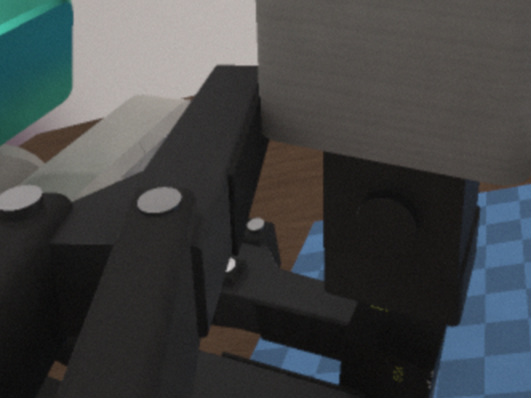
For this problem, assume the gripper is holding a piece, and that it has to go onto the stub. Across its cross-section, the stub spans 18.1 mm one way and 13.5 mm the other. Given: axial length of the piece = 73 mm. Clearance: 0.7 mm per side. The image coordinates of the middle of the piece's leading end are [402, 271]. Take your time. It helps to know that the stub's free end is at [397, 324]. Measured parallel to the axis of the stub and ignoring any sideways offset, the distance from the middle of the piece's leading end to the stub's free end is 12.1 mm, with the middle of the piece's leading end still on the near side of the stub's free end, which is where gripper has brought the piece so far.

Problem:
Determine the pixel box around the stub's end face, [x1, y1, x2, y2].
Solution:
[342, 283, 449, 371]

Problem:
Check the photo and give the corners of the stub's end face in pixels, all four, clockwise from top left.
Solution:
[366, 283], [449, 313], [433, 371], [342, 336]

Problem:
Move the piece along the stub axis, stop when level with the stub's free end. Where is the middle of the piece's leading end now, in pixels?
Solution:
[396, 314]

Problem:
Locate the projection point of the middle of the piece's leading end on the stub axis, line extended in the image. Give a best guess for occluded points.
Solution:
[403, 282]

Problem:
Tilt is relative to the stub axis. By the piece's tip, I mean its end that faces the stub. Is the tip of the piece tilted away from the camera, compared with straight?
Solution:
No

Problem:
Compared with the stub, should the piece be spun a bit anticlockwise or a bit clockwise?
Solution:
clockwise

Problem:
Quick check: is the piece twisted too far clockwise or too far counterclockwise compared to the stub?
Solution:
counterclockwise

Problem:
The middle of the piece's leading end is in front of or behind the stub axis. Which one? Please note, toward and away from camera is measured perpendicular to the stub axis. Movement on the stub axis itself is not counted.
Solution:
behind

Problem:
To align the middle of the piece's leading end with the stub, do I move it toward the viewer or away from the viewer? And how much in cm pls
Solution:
toward, 0.24 cm

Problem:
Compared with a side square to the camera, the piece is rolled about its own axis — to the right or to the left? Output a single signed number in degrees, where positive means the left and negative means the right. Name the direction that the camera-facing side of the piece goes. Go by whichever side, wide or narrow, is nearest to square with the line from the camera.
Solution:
12.8

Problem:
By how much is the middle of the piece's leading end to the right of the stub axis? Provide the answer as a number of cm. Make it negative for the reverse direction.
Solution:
-0.04

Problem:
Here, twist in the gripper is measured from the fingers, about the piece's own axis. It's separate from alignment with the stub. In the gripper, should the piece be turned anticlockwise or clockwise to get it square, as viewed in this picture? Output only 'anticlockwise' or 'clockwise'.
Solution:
anticlockwise

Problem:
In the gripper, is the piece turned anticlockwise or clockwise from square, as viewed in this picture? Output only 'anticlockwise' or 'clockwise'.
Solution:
clockwise
